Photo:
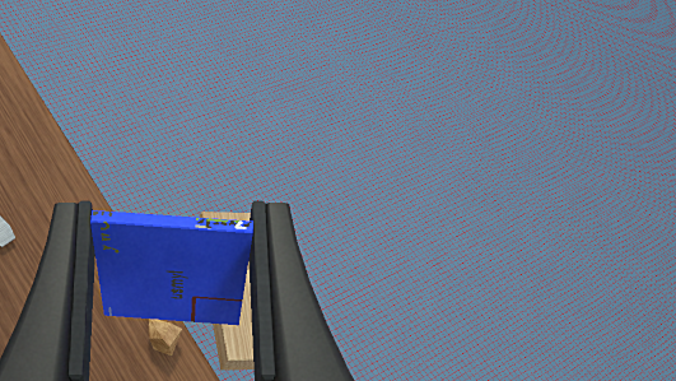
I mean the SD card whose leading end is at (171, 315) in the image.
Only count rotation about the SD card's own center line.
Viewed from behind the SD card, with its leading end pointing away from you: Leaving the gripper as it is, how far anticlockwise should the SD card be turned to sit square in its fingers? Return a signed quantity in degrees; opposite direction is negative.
4.7
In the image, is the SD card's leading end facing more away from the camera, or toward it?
Away
